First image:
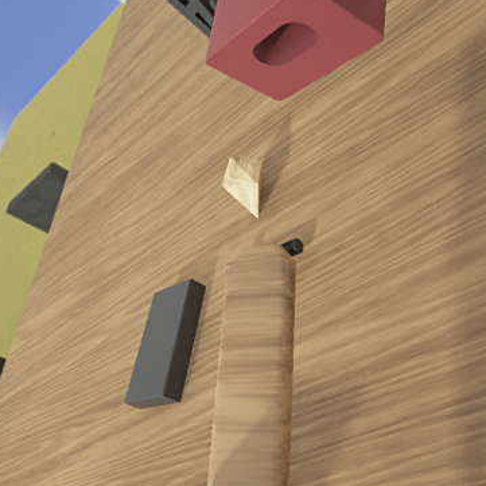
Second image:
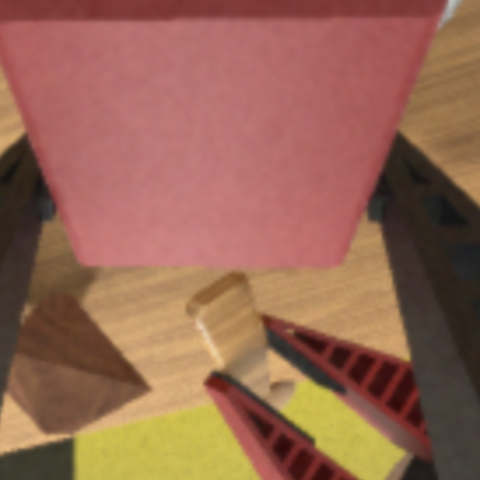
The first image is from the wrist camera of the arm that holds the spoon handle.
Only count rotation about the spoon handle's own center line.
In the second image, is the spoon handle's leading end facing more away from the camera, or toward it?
toward
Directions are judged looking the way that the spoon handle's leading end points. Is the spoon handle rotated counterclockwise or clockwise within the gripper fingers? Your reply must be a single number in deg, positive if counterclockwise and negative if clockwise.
23
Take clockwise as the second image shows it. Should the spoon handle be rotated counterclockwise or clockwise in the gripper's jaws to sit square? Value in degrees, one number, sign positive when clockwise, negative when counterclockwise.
-23
